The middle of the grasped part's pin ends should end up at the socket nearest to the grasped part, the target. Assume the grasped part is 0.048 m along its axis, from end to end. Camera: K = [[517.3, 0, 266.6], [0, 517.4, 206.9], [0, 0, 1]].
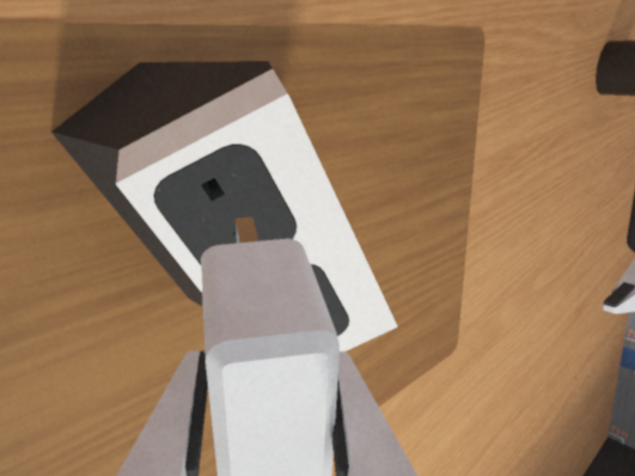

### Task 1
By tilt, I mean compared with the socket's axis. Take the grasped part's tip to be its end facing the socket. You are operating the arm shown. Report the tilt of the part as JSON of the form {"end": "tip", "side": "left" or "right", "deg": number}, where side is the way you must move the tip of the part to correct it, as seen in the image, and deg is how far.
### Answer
{"end": "tip", "side": "left", "deg": 2}
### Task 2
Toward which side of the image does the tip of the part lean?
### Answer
Right
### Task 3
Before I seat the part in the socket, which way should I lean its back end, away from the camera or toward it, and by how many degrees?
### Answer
Away from the camera, by 5 degrees.
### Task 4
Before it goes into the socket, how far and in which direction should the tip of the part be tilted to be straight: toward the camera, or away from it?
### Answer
5° toward the camera
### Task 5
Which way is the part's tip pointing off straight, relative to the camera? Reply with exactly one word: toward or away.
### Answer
away
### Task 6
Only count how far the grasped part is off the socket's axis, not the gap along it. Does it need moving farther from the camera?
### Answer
Yes.
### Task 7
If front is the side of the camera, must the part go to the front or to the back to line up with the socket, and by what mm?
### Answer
To the back, 14.9 mm.
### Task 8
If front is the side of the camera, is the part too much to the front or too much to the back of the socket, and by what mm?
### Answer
Too much to the front, 14.9 mm.
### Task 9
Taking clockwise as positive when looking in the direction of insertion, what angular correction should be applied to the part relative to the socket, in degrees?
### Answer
-25°
